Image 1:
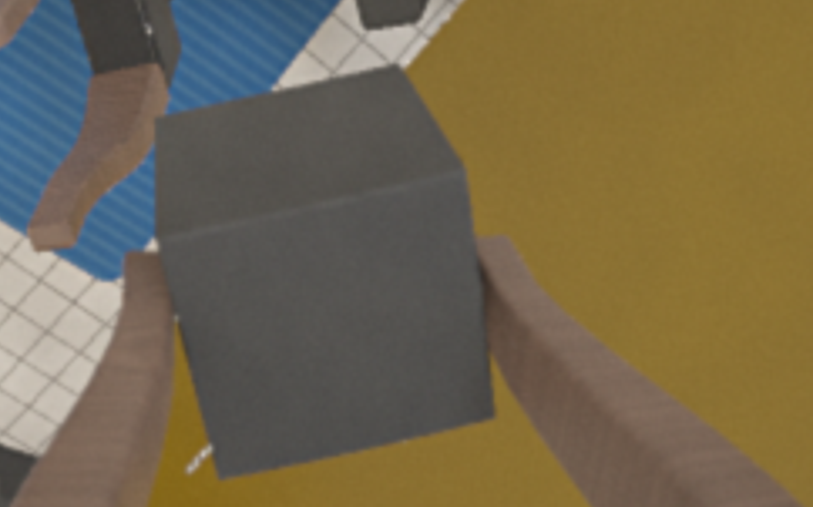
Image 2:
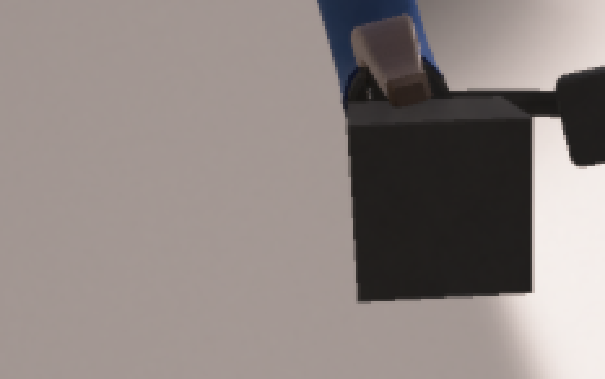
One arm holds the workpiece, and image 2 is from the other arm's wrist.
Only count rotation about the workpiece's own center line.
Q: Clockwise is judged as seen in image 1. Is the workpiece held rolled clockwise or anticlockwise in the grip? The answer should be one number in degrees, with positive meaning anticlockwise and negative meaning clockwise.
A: 11.8
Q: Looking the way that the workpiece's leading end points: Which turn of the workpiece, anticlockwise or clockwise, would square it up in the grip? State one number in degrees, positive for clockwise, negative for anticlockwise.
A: 11.8
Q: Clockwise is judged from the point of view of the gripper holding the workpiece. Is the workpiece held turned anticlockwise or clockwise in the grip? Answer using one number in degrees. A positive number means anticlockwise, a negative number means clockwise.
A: 11.8
